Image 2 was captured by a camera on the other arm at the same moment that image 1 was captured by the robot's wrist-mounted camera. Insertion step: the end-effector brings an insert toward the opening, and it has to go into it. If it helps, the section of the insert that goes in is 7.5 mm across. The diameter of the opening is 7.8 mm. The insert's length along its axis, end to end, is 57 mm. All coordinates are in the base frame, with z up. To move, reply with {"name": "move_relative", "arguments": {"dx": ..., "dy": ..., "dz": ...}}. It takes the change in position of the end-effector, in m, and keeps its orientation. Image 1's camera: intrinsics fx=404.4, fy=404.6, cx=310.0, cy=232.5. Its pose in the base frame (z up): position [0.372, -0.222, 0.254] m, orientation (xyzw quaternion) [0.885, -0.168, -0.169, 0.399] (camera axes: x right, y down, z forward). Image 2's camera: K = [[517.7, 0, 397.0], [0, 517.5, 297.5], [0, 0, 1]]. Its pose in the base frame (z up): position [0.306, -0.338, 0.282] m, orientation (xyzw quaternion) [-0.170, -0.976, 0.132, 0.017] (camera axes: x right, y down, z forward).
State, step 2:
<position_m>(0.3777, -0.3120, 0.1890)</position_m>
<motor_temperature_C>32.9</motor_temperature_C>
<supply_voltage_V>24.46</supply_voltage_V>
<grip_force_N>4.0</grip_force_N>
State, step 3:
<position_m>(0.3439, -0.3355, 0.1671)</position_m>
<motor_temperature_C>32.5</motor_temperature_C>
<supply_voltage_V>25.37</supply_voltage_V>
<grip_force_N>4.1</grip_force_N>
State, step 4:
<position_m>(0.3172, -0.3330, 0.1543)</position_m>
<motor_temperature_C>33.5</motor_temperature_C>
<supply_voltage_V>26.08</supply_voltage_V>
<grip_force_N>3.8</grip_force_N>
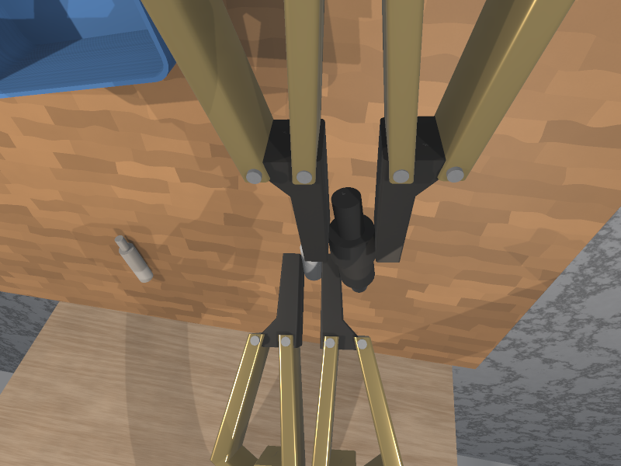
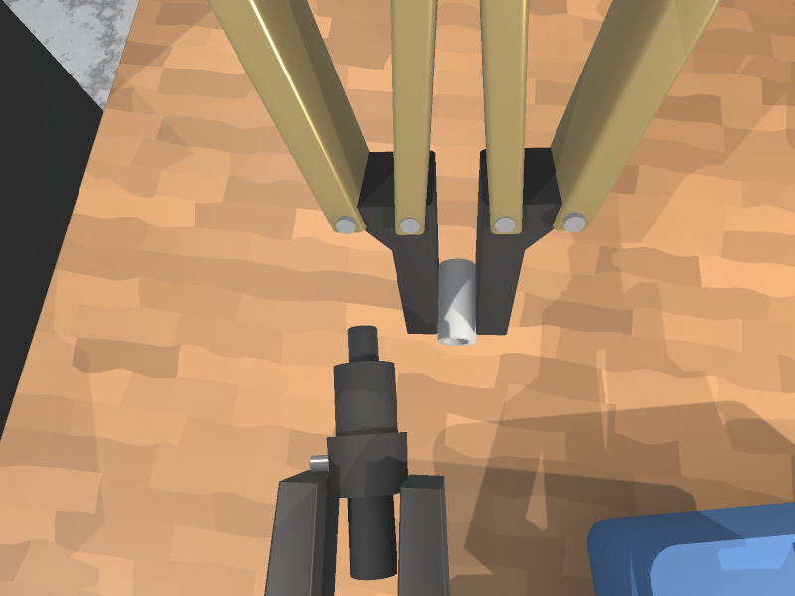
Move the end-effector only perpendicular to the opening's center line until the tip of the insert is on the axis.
{"name": "move_relative", "arguments": {"dx": -0.0239, "dy": 0.0107, "dz": -0.0209}}
